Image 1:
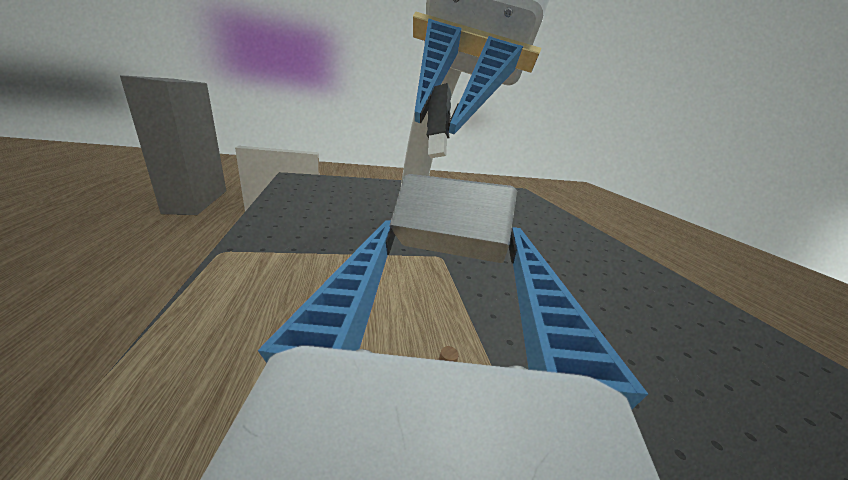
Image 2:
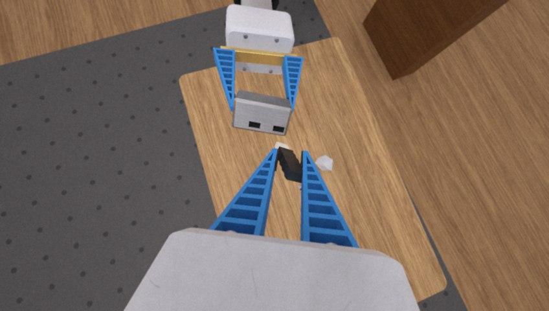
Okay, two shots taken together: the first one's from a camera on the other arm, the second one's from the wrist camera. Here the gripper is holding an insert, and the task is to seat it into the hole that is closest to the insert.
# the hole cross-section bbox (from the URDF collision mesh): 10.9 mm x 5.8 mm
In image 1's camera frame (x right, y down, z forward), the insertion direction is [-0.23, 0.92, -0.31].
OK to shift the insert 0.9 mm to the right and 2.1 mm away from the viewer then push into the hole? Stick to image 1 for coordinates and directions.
No. That move goes the wrong way. Tilt the insert's tail end 10 deg to the right and 3 deg away from the viewer, pivoting on its tip. Roll it 12 deg anticlockwise, as seen from its tail end. Shift the insert 0.9 mm to the right and 2.1 mm toward the viewer. Then guide it straight in.

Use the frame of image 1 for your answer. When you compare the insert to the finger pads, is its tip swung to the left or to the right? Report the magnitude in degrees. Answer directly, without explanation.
18 deg right

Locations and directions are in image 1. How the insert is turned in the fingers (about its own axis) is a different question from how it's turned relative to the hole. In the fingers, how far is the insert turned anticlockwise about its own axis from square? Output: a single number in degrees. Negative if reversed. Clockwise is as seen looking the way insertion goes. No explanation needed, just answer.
-22
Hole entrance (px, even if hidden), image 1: (428, 194)
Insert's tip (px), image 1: (437, 155)
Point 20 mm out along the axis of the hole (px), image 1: (436, 164)
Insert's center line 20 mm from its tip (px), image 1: (438, 125)
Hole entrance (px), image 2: (278, 129)
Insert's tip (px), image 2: (280, 145)
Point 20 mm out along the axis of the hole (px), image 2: (279, 139)
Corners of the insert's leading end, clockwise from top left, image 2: (276, 141), (286, 144), (284, 149), (274, 146)
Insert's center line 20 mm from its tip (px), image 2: (286, 157)
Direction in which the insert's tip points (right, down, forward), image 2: [-0.19, -0.49, 0.85]
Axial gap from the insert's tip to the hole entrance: 27.1 mm
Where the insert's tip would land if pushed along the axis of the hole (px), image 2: (279, 130)
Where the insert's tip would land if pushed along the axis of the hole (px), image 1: (426, 196)

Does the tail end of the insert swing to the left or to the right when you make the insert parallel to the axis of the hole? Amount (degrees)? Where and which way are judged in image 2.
10 deg left

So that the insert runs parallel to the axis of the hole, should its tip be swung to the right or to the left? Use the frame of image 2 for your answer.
Right
